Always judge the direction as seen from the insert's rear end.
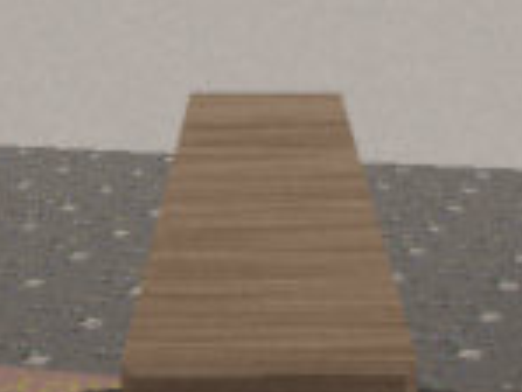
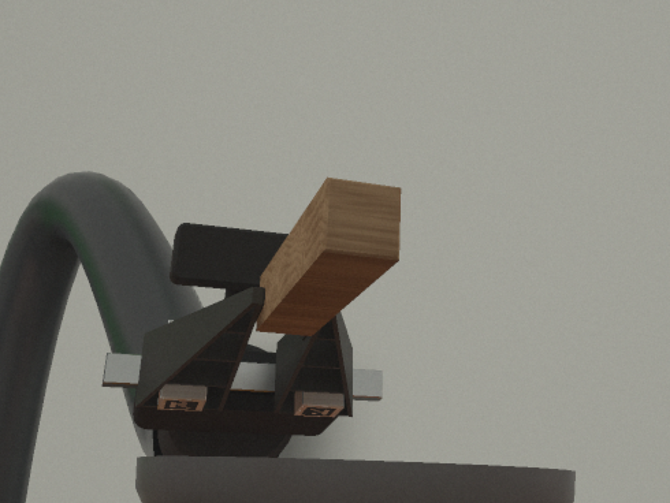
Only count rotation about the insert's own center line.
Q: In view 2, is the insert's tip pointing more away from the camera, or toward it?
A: toward
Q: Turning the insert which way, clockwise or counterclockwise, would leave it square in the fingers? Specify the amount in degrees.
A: 0°
